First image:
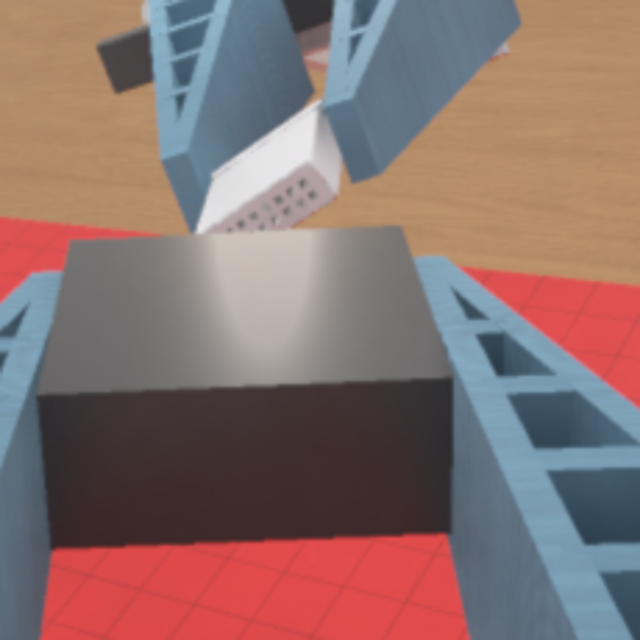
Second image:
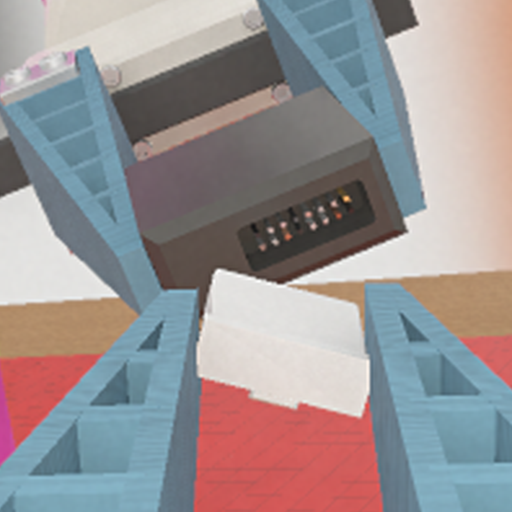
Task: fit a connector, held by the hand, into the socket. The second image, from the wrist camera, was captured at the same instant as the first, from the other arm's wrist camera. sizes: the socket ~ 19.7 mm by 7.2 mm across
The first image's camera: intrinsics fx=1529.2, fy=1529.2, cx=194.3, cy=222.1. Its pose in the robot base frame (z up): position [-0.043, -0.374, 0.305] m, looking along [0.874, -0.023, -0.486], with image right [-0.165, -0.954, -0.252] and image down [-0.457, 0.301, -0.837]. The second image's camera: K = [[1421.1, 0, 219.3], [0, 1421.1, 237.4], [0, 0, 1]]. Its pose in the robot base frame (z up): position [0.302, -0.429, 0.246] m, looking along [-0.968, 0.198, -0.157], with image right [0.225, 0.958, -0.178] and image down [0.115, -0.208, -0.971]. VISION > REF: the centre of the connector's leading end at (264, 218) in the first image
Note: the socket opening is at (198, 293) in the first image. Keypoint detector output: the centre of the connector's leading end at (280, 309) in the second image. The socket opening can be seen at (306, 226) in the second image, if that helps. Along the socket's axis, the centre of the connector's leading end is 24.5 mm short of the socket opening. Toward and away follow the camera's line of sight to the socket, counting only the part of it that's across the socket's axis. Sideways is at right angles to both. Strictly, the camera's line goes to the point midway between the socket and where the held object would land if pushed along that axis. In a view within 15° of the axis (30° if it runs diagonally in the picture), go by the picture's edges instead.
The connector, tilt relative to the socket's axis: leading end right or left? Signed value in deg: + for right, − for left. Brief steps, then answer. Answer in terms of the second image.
Leading end at (280, 309)
20 mm back along its center line: (283, 366)
If it were straight, that would be at (309, 368)
The difference has a component of 22.2 px left
At about 8.67 px/mm, that's 22.2 / 8.67 = 2.6 mm
Its tail end leans asin(2.6 / 20) = 7° that way, so its leading end points right
=> +7

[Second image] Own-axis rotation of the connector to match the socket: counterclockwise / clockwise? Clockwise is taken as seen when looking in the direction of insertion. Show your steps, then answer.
Across its leading end, its midline runs from (209, 290) to (352, 327)
Matched to the socket, that would run from (212, 333) to (350, 283)
So it's rolled about 36° clockwise
=> counterclockwise

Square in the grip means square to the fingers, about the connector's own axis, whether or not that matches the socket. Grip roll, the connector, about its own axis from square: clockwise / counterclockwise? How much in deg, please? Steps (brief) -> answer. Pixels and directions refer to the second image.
Across its leading end, its midline runs from (209, 290) to (352, 327)
Square in the fingers, that would run from (207, 311) to (354, 306)
So it's rolled about 17° clockwise
=> clockwise, 17°

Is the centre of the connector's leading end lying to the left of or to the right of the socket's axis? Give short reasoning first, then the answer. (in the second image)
Leading end at (280, 309), socket at (306, 226)
Gap along the axis ≈ 24.5 mm
Pushed straight in, it lands at (252, 251)
Its miss has a component of 59.4 px left
Scale that way ≈ 6.9 px/mm
Offset = 59.4 / 6.9 = 8.6 mm
=> left

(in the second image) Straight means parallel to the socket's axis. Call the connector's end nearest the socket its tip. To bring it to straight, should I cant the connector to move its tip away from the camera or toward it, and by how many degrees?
Tip toward the camera, 5°

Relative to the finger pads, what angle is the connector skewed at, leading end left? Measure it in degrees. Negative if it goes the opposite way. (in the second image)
0
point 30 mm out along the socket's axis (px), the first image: (197, 204)
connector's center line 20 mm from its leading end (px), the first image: (278, 158)
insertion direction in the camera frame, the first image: [0.00, 0.35, -0.94]
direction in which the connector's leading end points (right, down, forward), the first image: [-0.14, 0.42, -0.90]
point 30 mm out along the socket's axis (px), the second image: (350, 294)
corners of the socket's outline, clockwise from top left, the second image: (234, 230), (361, 177), (377, 221), (252, 273)
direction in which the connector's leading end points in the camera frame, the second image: [0.03, -0.28, 0.96]
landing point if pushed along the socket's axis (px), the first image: (273, 293)

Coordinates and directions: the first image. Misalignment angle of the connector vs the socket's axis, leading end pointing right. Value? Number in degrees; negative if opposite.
-8
